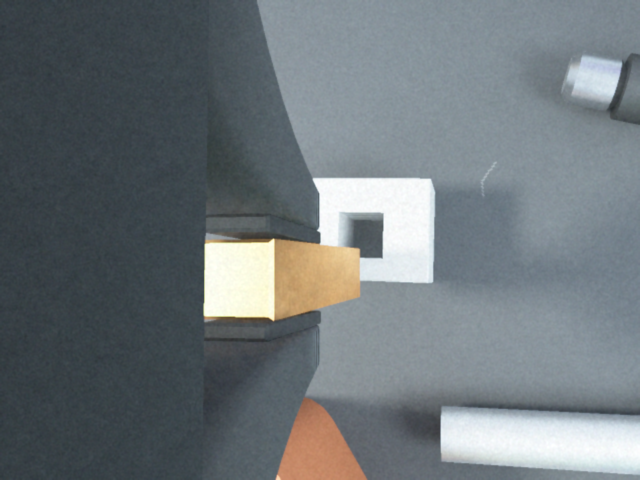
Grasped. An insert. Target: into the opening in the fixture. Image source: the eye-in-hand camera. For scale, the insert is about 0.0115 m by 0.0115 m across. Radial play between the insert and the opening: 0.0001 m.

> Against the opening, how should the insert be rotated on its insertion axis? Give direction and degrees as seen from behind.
Clockwise 2°
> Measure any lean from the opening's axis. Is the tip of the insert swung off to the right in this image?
Yes.
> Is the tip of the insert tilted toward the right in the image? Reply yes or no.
yes
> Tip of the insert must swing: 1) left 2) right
1
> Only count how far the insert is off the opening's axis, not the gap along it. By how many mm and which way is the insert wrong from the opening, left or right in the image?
4.7 mm left
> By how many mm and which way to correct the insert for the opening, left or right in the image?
4.7 mm right
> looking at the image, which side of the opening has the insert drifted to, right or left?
left
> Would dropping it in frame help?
No
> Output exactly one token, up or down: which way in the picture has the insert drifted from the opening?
down
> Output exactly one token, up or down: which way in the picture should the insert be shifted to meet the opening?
up
